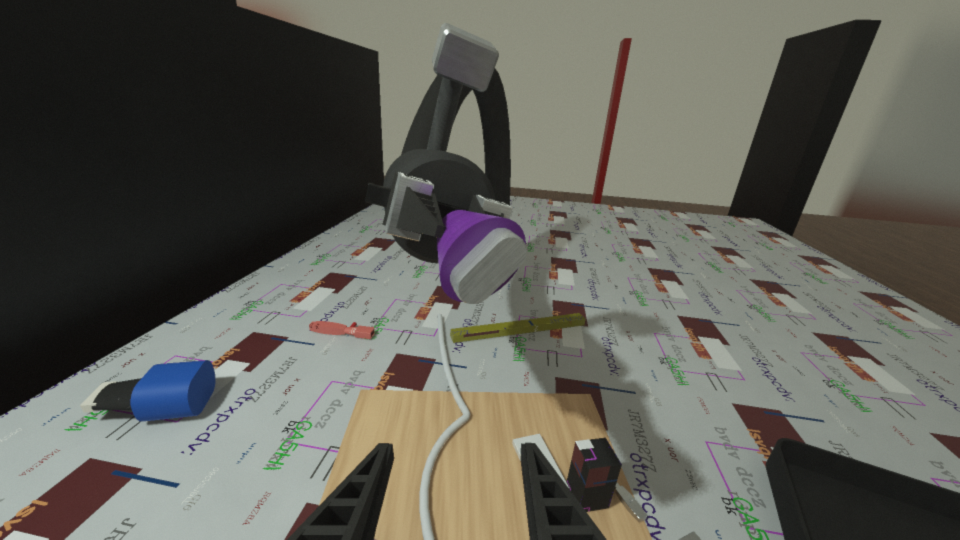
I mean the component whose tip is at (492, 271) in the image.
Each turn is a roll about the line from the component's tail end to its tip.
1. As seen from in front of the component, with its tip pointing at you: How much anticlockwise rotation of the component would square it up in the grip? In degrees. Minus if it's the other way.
30
